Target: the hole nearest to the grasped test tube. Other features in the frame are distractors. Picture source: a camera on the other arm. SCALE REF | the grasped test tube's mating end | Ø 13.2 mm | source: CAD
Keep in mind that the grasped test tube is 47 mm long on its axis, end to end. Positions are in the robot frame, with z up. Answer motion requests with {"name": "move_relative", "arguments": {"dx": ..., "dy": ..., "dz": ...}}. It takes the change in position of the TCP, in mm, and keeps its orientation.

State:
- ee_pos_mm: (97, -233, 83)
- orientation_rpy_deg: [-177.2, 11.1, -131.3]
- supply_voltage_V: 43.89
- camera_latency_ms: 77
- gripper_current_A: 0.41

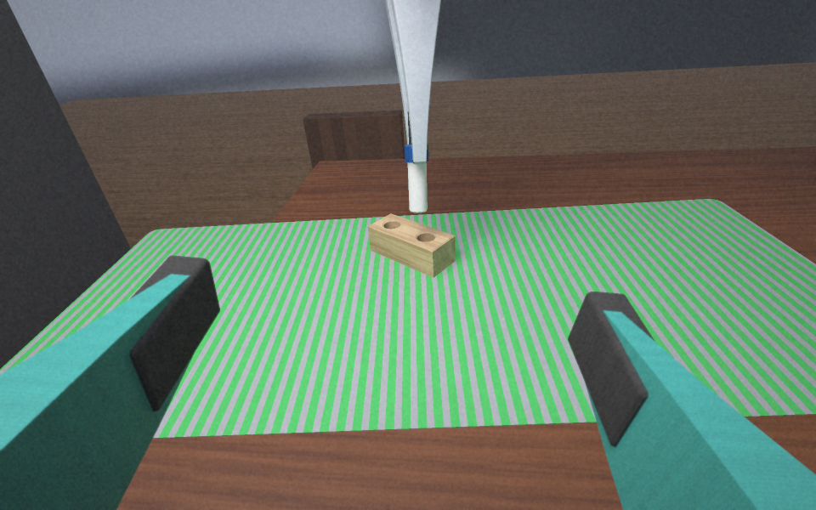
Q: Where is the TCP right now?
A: (97, -233, 83)

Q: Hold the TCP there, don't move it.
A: {"name": "move_relative", "arguments": {"dx": 0, "dy": 0, "dz": 0}}
